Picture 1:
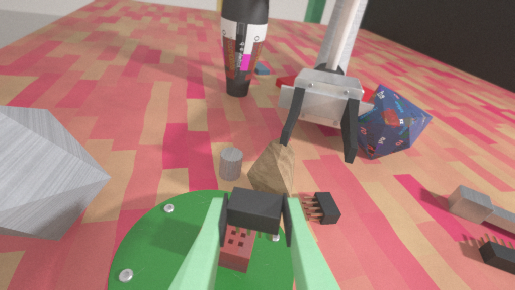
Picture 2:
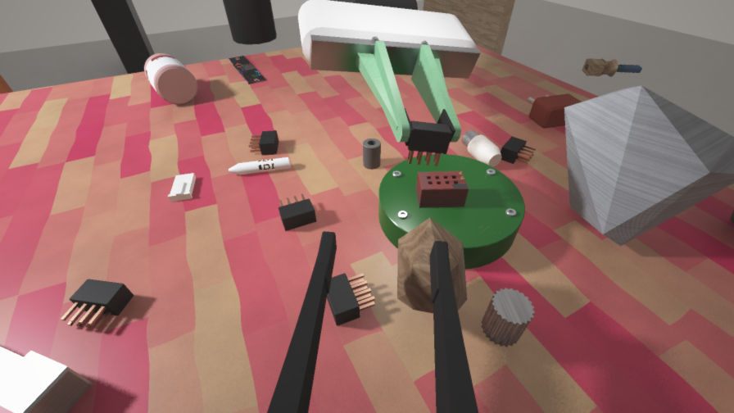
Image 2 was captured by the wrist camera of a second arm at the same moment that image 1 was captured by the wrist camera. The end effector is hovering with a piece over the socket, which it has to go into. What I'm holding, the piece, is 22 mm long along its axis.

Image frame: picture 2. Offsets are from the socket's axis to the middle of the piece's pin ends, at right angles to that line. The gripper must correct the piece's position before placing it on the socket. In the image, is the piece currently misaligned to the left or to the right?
To the left

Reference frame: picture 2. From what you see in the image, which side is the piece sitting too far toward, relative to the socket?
The left

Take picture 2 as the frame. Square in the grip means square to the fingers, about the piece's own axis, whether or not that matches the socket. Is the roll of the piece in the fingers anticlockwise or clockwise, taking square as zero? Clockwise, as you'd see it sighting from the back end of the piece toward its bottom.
clockwise

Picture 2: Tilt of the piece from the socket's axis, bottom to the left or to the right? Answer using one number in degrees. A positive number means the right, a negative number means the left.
-6

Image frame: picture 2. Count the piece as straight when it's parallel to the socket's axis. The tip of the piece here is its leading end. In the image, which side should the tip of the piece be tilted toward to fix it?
Right

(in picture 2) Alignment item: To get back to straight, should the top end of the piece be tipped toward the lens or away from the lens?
The top end should be tipped 8° toward the lens.

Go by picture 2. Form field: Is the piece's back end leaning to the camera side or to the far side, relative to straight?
The back end leans 8° to the far side.
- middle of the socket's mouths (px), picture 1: [227, 235]
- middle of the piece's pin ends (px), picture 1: [255, 230]
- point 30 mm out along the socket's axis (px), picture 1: [232, 194]
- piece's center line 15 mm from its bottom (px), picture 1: [255, 211]
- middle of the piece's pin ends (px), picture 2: [422, 162]
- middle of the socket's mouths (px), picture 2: [442, 179]
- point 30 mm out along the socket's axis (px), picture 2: [450, 135]
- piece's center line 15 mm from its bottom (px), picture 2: [428, 138]
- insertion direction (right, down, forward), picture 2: [0.01, 0.73, 0.68]
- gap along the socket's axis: 12.2 mm
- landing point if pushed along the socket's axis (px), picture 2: [420, 178]
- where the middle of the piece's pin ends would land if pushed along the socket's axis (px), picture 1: [252, 244]

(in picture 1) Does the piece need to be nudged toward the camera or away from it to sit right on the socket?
Away from it

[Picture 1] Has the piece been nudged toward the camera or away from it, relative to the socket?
Toward it
